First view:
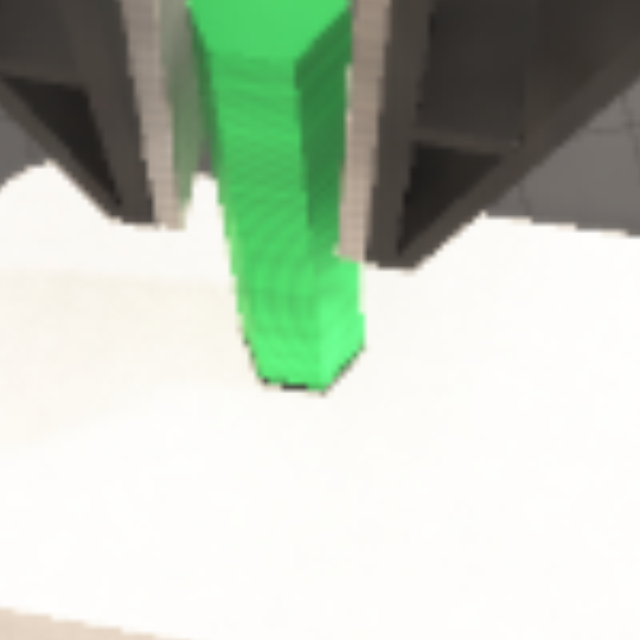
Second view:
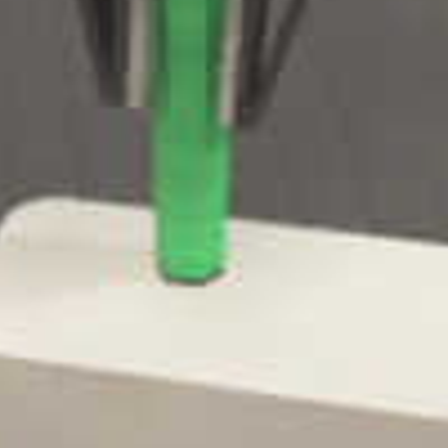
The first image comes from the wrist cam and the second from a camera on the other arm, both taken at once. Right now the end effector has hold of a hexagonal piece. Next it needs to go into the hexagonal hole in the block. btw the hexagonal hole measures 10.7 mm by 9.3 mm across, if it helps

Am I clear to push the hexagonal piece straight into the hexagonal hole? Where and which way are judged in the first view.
Yes. It's lined up and straight, so guide it straight in.
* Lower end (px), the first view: [302, 333]
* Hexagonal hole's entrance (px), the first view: [302, 338]
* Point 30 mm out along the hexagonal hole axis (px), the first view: [283, 164]
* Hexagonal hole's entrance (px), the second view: [189, 267]
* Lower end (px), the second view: [189, 259]
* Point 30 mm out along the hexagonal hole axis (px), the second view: [192, 86]
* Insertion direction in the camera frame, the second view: [0.06, 0.80, 0.60]
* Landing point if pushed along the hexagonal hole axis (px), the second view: [189, 268]
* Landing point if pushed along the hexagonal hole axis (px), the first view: [302, 340]
